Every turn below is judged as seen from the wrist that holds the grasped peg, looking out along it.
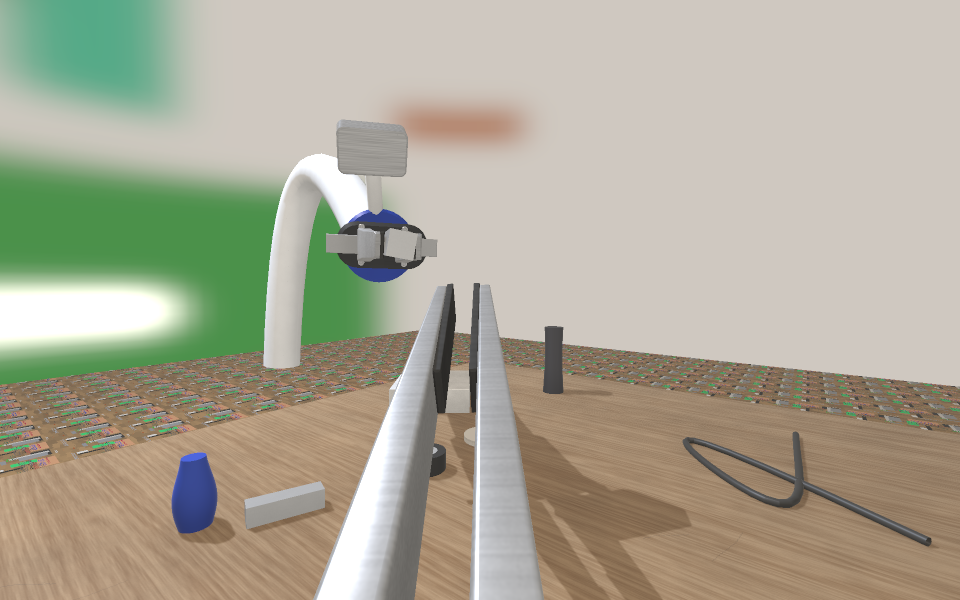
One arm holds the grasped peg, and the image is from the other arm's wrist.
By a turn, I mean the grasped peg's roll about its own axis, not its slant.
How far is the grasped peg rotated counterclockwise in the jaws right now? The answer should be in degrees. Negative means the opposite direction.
9
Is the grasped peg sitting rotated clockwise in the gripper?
No
